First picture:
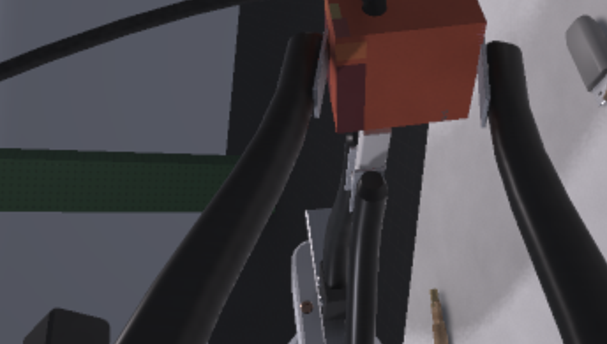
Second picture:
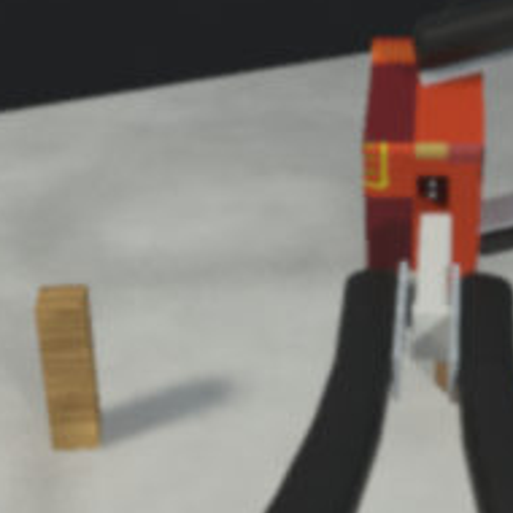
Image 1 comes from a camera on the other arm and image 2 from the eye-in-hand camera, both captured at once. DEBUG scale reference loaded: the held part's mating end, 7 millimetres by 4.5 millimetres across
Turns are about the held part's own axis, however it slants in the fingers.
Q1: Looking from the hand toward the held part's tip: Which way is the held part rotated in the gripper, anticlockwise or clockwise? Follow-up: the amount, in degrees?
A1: 0.0 degrees
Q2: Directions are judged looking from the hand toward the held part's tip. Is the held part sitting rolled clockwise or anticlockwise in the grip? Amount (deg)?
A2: 0.0 degrees
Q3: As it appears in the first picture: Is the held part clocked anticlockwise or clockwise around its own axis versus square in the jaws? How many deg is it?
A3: 0.0 degrees
